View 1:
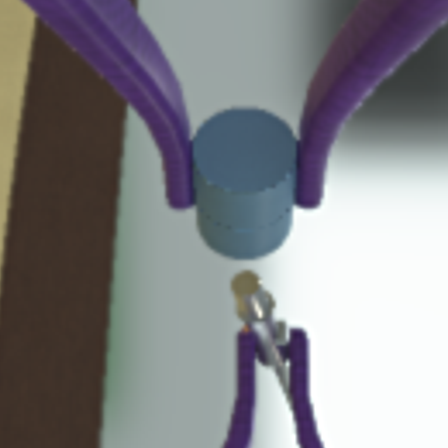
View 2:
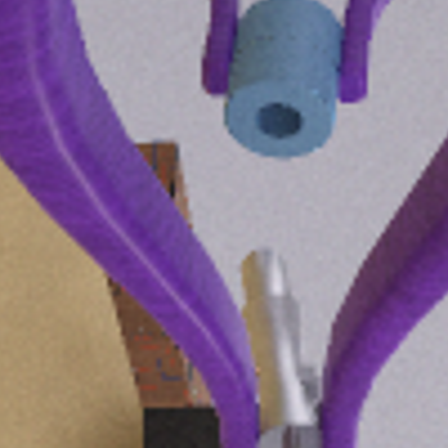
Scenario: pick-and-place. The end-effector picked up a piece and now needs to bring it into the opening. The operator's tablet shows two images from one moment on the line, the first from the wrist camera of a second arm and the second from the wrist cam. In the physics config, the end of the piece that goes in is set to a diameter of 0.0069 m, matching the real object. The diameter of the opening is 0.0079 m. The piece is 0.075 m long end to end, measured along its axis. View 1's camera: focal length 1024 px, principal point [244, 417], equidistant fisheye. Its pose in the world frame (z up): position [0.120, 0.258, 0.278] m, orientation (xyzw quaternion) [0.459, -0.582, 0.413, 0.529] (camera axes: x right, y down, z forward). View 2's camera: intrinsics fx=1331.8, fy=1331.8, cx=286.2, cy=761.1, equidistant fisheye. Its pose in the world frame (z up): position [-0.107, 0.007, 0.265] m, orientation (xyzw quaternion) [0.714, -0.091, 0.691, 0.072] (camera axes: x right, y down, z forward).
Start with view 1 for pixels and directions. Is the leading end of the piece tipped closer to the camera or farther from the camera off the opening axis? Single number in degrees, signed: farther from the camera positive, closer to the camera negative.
2.6
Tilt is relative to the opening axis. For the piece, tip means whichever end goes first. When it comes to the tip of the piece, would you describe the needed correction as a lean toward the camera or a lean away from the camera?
Toward
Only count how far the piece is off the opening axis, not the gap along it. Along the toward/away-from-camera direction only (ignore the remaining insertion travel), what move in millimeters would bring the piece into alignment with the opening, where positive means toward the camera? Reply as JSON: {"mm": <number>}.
{"mm": 2.0}
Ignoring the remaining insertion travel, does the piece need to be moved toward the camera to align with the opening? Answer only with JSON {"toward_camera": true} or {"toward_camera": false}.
{"toward_camera": true}
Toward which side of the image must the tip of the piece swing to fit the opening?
Right
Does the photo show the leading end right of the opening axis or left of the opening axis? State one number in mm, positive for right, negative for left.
0.2
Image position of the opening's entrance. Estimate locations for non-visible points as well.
[244, 219]
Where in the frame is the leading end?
[245, 283]
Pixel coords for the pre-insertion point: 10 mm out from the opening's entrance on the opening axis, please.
[244, 245]
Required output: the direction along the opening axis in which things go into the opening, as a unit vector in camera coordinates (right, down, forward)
[0.00, -0.34, -0.94]
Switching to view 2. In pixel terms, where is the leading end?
[262, 264]
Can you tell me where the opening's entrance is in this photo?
[278, 121]
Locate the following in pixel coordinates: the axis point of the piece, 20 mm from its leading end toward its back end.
[278, 362]
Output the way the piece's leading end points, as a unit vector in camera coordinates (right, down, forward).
[-0.12, -0.92, 0.38]
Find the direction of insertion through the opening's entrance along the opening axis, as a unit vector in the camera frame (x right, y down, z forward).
[0.08, -0.94, 0.34]
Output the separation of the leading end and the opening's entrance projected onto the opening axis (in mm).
30.7
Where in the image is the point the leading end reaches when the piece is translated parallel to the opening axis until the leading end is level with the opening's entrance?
[279, 129]
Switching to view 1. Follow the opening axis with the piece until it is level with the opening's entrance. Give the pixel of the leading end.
[245, 210]
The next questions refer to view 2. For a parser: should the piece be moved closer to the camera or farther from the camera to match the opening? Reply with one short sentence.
It should be moved closer to the camera.
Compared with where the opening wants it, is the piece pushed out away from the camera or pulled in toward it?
Pushed out
